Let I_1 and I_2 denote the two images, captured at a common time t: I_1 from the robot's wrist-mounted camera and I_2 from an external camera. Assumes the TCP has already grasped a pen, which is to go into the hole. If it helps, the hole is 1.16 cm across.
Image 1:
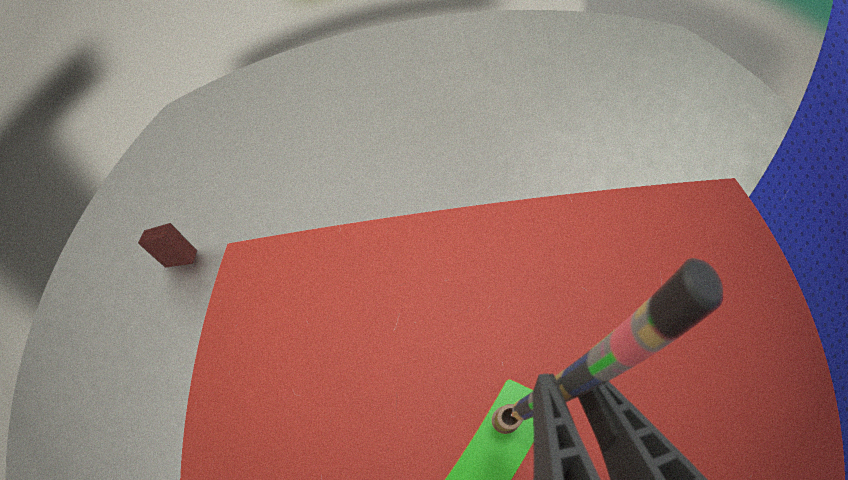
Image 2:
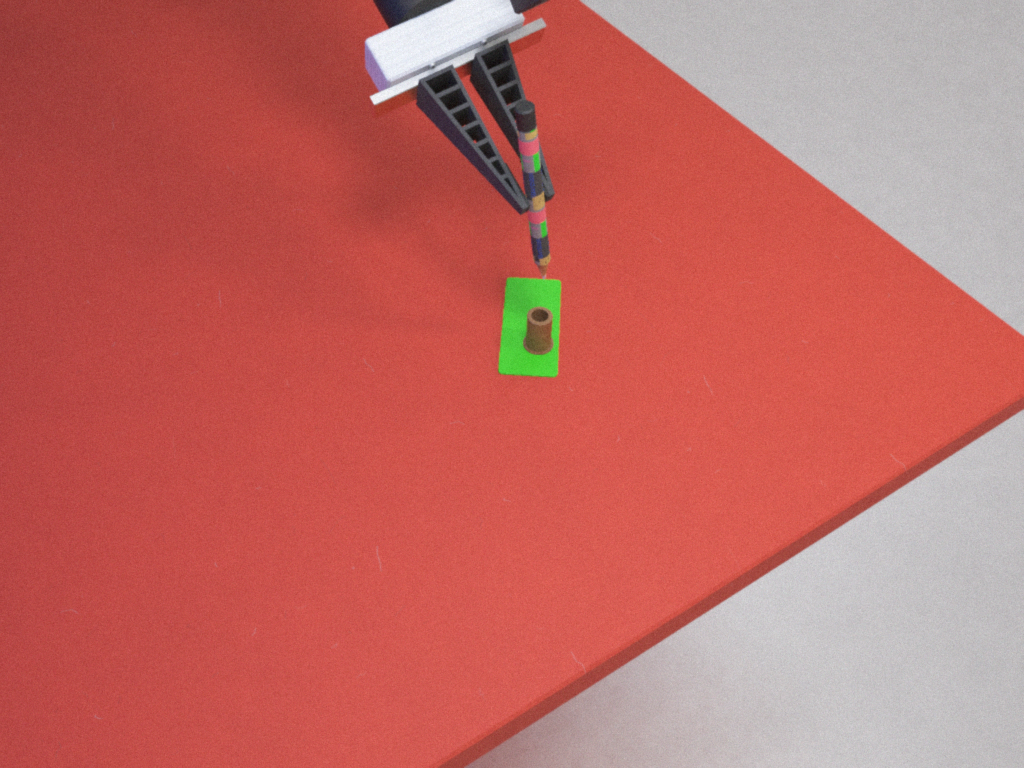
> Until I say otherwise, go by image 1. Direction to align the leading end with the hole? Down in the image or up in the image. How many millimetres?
2 mm up
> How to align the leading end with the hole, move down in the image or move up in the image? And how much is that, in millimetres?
2 mm up
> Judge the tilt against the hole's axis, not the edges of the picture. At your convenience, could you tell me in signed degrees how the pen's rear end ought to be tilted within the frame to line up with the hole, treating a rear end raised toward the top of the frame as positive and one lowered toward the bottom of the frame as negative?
-2°
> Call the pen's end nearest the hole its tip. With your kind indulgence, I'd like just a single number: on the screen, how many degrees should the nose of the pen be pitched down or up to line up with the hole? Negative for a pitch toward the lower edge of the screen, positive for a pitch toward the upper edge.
+2°
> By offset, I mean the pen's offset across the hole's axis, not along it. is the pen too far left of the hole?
yes
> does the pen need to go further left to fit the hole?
no
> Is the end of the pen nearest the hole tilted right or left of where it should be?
left
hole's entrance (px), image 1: (510, 416)
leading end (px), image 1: (512, 415)
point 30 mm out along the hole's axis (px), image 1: (516, 412)
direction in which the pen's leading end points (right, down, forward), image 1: [0.00, 0.63, 0.78]
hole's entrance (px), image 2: (539, 315)
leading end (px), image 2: (544, 278)
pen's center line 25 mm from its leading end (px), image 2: (541, 252)
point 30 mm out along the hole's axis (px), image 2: (541, 282)
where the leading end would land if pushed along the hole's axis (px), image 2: (542, 312)
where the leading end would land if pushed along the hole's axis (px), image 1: (506, 419)
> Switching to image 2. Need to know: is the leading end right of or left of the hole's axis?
right
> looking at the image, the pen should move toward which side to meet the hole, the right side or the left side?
the left side
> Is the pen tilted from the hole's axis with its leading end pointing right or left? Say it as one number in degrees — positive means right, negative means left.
6
